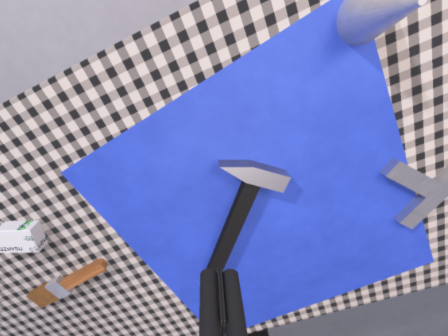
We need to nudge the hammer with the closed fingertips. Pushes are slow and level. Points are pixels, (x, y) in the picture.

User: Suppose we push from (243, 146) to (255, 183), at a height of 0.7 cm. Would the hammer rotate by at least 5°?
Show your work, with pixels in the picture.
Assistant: In the picture, it goes mostly down.
The center of mass is at (254, 182).
The push's line passes through the center of mass.
Pushing down, through the center of mass, slides it with almost no turn.
Answer: No
